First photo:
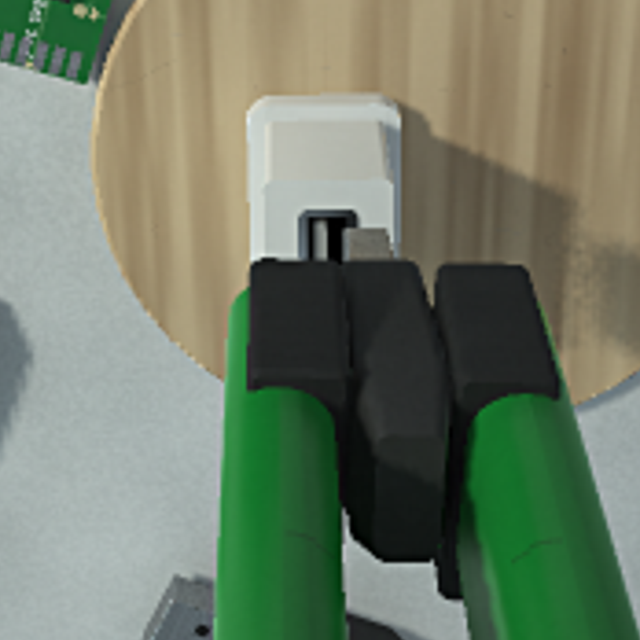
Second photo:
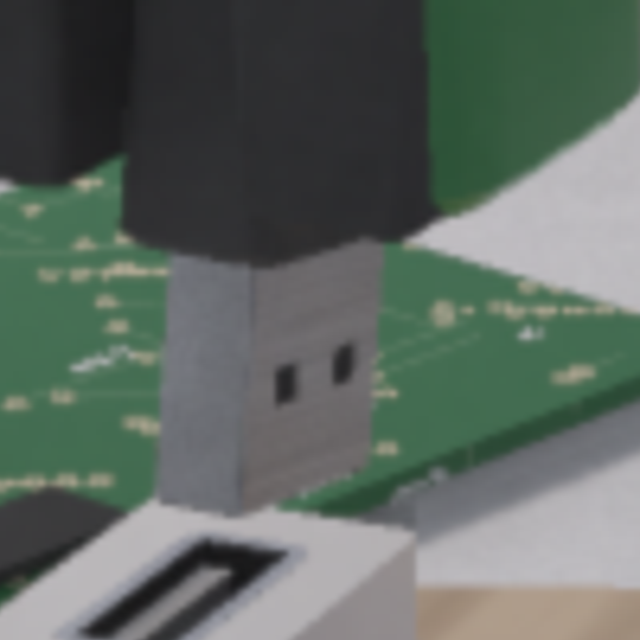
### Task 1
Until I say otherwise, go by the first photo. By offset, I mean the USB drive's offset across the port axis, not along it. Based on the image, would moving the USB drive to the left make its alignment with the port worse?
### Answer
No
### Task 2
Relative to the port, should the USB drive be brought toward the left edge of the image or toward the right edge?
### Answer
It should be brought toward the left edge.
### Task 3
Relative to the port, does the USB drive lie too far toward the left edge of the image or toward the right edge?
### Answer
It lies too far toward the right edge.
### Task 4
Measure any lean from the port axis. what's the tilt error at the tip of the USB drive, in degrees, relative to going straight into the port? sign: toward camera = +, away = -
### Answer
-9°
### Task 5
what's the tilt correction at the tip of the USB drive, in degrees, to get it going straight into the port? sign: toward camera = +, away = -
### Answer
+9°
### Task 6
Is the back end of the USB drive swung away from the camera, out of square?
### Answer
No
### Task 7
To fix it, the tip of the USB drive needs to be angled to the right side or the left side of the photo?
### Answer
It needs to be angled to the right side.
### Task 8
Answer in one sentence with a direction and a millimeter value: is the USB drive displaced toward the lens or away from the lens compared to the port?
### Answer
It is displaced 1.3 mm toward the lens.
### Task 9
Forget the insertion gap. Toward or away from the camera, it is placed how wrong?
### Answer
Too much toward the camera
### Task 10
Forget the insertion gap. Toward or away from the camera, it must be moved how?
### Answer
Away from the camera
